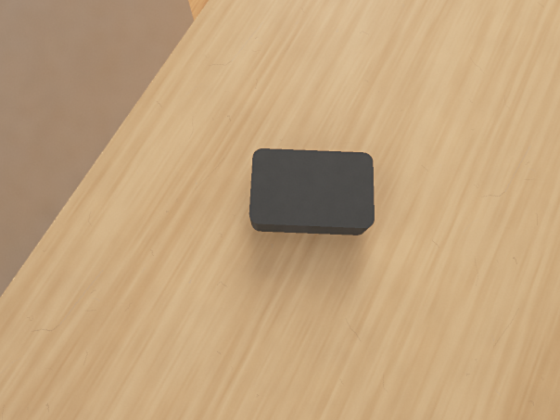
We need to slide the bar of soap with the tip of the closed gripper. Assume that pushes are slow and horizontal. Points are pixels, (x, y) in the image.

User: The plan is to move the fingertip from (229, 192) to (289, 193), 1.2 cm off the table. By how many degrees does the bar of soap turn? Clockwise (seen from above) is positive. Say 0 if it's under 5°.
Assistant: 0
